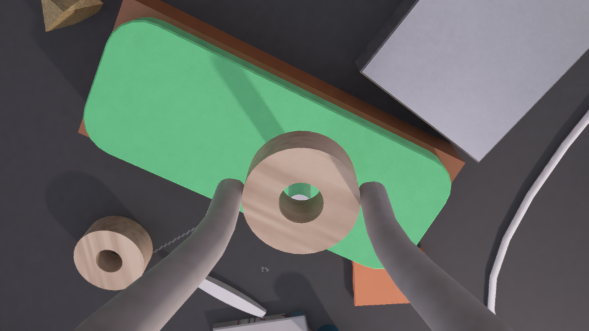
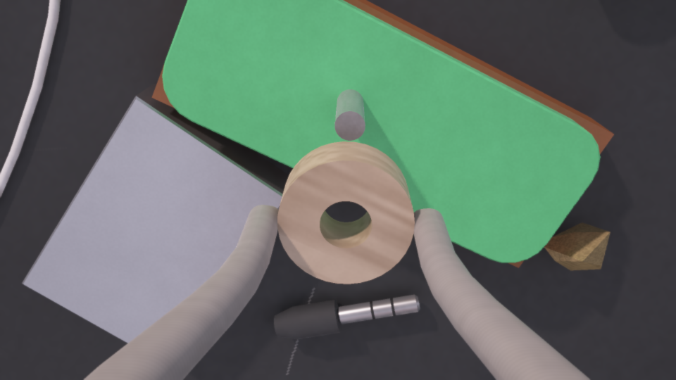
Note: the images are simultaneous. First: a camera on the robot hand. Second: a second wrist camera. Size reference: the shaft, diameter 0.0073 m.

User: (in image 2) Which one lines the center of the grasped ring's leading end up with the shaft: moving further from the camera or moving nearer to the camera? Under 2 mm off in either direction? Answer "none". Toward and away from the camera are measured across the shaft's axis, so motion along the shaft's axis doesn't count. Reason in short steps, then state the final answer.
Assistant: Image 2: leading end at [346, 200], shaft at [350, 126]
Image 1: leading end at [301, 181], shaft at [299, 205]
Let g be the gap along the axis, d the offset away from image 2's camera, and s the offset to the right in image 2
s ≈ -0.6 mm
In image 2 it looks 16.9 mm out along the axis: 0.28 g + 0.96 d + 0.01 s = 16.9
In image 1 it looks -6.3 mm out along the axis: 0.46 g - 0.89 d + 0.01 s = -6.3
Solving: g = 13.0 mm, d = 13.8 mm
Final answer: Nearer
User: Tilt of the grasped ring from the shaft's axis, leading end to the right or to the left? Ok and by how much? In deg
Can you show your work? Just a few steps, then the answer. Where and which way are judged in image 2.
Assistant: Leading end at [346, 200]
10 mm back along its center line: [345, 219]
If it were straight, that would be at [345, 219]
The difference has a component of 0.0 px to the right
At about 4.73 px/mm, that's 0.0 / 4.73 = 0.0 mm
Its tail end leans asin(0.0 / 10) = 0° that way
Final answer: 0°
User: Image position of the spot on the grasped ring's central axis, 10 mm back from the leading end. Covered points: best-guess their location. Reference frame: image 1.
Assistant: [301, 198]
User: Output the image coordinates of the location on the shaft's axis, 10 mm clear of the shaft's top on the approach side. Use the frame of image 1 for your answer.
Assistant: [298, 222]
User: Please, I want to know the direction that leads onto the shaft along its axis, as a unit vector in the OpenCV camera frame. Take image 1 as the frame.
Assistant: [0.02, -0.39, 0.92]
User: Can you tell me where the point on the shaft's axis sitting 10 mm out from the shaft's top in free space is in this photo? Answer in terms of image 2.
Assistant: [349, 138]
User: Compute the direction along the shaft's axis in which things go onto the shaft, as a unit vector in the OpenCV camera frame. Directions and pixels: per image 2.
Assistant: [0.02, -0.39, 0.92]
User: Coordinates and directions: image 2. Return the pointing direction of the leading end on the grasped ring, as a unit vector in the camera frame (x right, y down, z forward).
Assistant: [0.02, -0.39, 0.92]
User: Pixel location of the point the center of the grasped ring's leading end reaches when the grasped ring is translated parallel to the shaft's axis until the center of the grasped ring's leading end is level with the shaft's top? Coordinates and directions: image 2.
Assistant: [346, 179]
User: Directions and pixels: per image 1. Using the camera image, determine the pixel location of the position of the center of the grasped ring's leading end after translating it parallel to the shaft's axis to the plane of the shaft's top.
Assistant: [301, 162]
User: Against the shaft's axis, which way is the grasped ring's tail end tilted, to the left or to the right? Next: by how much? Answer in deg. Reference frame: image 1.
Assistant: 0°
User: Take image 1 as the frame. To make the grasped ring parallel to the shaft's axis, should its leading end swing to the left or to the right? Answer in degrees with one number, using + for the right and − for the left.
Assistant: 0
